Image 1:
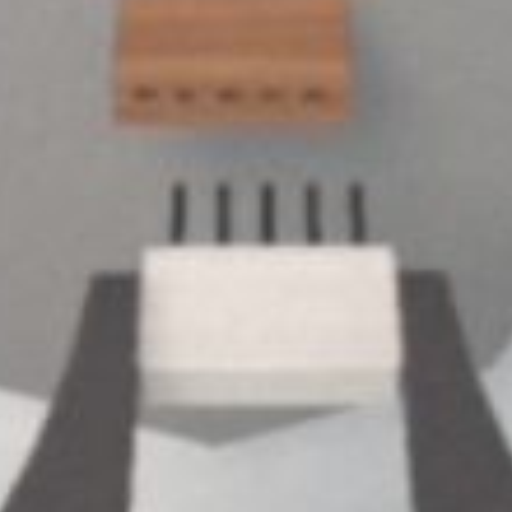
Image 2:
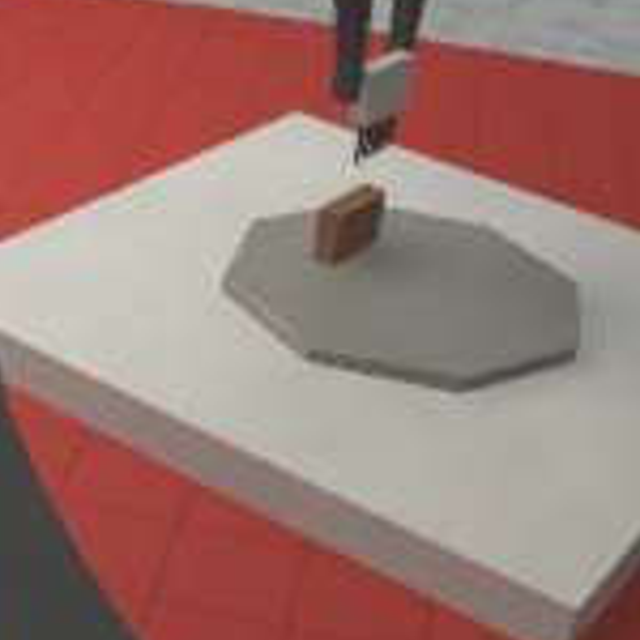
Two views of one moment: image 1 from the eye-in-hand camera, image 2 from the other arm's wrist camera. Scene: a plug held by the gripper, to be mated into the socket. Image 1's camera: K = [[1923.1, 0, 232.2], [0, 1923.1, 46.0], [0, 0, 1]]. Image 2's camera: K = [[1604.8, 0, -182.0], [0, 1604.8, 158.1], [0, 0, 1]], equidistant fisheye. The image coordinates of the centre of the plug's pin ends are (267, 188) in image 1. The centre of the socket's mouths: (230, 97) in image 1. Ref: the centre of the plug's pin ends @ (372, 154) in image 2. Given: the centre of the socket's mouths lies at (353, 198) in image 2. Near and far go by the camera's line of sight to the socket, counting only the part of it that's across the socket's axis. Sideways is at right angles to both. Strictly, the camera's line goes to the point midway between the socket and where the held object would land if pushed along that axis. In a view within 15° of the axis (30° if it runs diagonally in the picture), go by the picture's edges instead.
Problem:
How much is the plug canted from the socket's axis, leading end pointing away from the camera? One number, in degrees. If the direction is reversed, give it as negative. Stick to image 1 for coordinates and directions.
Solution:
0
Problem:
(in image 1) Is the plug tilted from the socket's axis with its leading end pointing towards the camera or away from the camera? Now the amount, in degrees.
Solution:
0°
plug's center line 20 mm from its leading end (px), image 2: (385, 65)
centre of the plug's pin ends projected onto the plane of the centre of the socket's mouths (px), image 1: (266, 110)
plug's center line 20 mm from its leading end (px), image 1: (269, 374)
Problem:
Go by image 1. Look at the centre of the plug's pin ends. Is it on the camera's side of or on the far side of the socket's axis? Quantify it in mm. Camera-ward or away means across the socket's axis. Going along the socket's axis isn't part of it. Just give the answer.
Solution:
far side, 1.4 mm
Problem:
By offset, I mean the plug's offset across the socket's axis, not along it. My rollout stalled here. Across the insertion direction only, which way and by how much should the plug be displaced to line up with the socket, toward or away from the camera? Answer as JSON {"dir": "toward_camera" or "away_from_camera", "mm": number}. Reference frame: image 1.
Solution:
{"dir": "toward_camera", "mm": 1.4}
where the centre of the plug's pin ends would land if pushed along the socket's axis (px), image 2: (366, 196)
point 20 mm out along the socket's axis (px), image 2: (366, 111)
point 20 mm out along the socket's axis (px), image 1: (228, 264)
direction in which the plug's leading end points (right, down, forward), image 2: [-0.01, 0.92, 0.39]
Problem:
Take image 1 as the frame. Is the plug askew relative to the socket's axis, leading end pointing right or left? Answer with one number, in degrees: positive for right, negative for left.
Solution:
0
